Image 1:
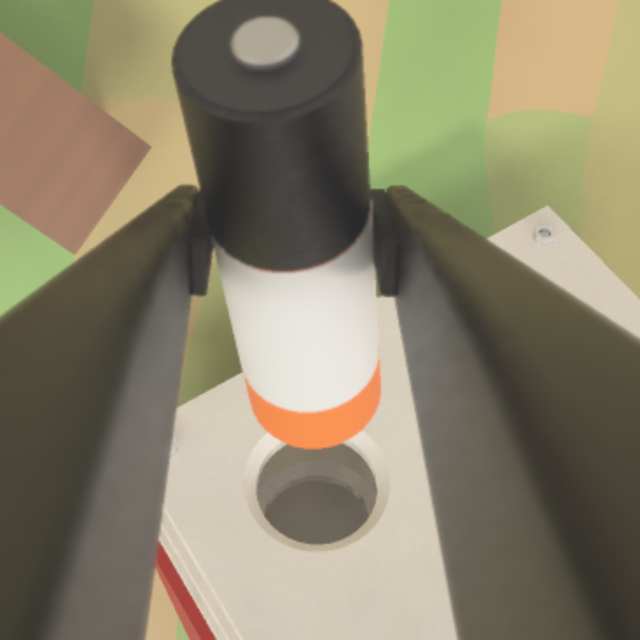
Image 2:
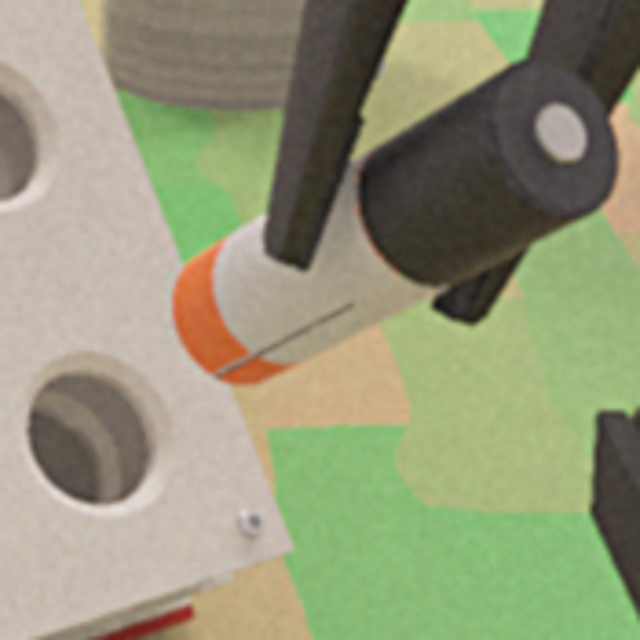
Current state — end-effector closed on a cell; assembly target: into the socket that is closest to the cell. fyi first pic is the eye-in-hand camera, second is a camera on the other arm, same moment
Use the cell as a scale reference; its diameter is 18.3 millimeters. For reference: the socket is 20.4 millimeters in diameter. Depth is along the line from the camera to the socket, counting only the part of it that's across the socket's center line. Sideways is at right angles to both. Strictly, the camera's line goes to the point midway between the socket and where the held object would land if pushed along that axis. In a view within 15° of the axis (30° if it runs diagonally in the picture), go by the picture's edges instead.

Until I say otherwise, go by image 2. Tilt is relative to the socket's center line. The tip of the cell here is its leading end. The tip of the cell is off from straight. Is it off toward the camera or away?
toward
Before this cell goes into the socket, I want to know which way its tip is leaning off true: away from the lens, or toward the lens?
Toward the lens
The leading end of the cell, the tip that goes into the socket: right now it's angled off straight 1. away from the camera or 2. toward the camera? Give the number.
2
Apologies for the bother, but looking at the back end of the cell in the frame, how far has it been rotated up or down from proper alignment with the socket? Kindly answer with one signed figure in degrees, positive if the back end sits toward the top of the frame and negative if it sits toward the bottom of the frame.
-3°
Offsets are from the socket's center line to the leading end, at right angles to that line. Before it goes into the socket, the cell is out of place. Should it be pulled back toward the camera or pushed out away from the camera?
Pulled back
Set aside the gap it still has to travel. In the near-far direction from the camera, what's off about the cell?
It's too far from the camera.
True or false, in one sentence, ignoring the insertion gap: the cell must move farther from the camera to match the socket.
False, it must not move farther from the camera.
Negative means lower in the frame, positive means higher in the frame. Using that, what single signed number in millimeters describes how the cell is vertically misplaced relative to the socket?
+2.5 mm
